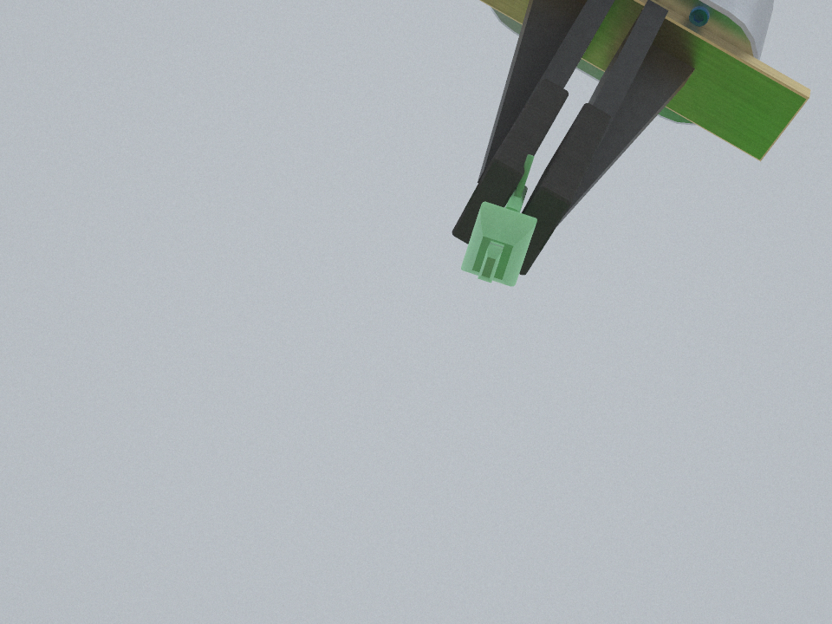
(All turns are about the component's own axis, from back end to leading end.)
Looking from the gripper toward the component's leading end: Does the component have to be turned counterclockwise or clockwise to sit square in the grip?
counterclockwise

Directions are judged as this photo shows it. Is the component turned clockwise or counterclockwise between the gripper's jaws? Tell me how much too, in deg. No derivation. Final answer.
counterclockwise, 11.9 deg
